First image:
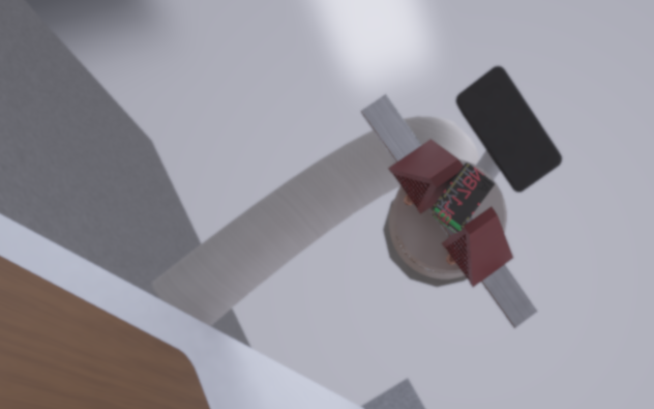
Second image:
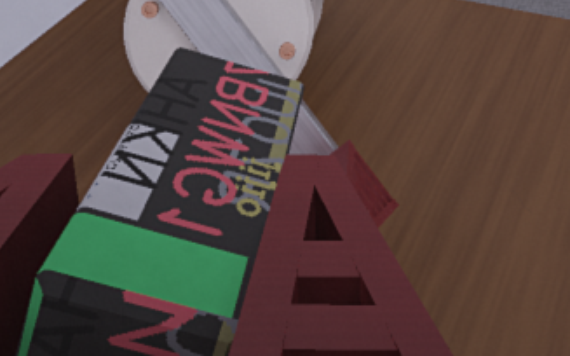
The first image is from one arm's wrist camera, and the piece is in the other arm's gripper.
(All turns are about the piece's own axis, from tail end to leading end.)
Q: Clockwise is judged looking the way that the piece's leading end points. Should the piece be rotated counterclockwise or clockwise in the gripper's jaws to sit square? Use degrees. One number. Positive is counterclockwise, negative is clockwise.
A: +17.8
